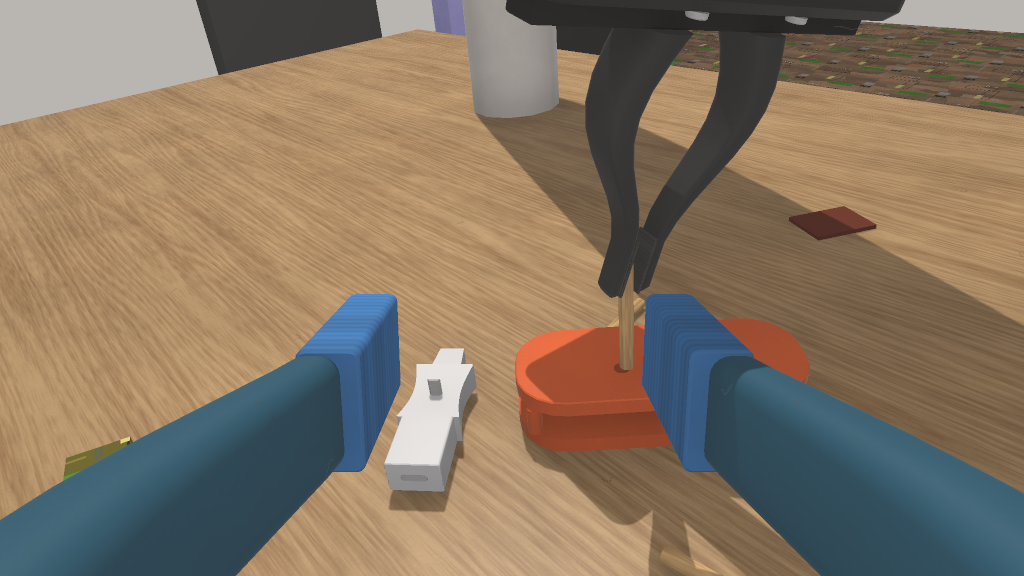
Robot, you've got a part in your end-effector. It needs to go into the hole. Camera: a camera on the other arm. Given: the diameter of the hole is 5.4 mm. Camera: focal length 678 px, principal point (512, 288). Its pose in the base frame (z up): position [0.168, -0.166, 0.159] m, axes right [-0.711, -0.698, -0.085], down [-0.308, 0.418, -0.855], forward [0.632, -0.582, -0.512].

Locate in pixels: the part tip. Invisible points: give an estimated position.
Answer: (626, 365)
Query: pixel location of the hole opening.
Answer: (621, 368)
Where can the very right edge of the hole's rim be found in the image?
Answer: (630, 368)
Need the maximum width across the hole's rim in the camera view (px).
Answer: 17
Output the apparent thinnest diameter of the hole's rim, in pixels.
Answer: 10
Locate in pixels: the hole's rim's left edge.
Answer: (613, 367)
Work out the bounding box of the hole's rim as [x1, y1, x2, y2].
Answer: [613, 363, 630, 373]
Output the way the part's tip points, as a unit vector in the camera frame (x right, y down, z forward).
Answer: [0.10, 0.86, 0.51]
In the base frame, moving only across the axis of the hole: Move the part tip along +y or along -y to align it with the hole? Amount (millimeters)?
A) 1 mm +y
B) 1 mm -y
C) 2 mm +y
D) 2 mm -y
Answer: C
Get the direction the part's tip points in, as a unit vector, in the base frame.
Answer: [-0.01, 0.00, -1.00]
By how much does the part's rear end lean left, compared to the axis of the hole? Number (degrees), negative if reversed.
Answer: 1
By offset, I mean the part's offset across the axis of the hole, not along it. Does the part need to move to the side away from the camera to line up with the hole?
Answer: No
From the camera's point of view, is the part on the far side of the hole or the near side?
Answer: The far side
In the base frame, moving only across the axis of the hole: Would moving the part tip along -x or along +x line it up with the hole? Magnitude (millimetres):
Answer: 1 mm +x
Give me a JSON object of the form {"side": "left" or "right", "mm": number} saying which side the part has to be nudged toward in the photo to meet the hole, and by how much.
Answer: {"side": "left", "mm": 2}
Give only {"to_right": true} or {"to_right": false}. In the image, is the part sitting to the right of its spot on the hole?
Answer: {"to_right": true}
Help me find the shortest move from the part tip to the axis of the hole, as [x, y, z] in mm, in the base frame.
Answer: [0.7, 1.8, 0.0]
